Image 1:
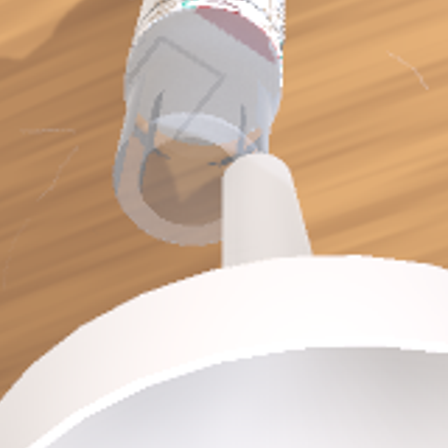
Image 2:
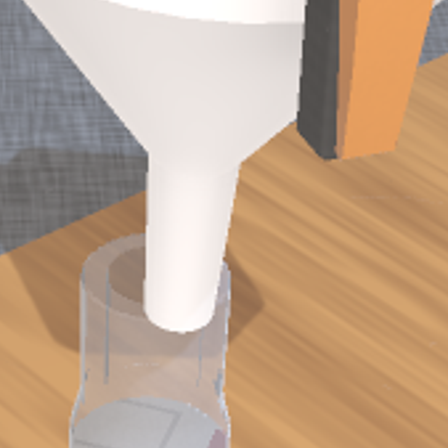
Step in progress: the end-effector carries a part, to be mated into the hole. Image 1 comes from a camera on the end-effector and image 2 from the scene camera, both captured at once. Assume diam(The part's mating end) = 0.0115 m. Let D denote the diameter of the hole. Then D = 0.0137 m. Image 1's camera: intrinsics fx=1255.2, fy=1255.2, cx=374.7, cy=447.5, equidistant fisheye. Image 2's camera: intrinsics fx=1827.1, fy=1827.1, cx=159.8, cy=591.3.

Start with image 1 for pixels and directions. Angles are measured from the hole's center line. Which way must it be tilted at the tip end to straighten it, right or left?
right

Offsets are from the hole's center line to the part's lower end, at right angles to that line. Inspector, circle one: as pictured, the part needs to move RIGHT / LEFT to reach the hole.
Left

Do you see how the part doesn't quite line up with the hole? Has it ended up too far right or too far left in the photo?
It's ended up too far right.
